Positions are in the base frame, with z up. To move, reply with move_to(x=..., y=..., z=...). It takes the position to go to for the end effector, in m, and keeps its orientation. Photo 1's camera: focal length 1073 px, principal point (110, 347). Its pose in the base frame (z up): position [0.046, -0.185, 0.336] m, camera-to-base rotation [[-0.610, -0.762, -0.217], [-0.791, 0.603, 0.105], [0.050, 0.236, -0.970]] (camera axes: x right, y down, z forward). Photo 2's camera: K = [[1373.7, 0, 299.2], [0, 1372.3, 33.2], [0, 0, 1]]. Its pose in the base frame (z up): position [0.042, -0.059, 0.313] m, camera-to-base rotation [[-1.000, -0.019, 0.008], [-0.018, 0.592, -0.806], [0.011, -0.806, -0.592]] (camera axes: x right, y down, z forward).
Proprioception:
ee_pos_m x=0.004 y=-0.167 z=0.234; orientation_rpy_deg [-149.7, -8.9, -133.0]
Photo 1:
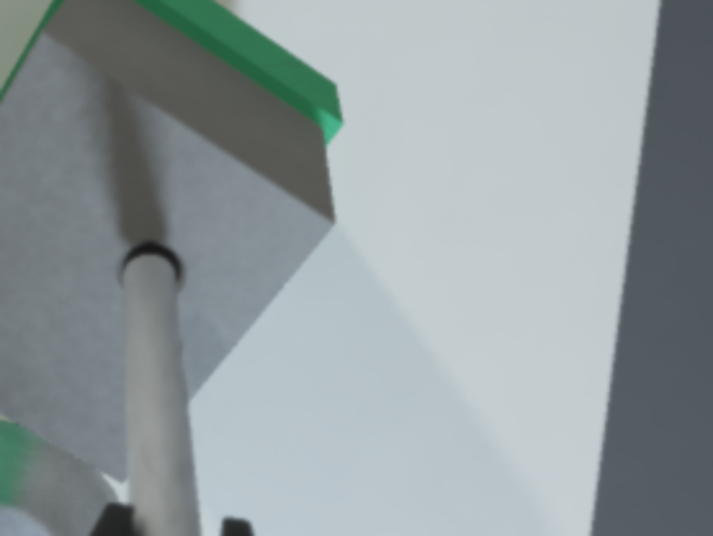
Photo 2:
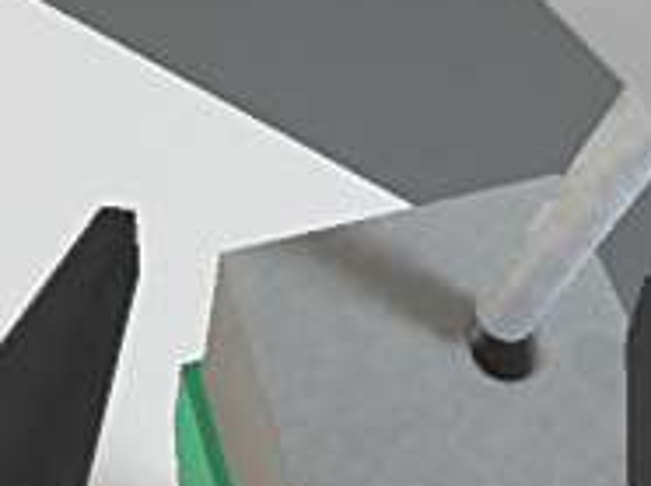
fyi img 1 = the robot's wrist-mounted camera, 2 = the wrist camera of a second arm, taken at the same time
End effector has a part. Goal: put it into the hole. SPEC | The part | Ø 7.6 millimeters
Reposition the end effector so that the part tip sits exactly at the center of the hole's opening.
move_to(x=0.003, y=-0.167, z=0.228)
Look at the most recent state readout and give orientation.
[-149.7, -8.9, -133.0]
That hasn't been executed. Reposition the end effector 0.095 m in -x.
move_to(x=-0.091, y=-0.167, z=0.234)
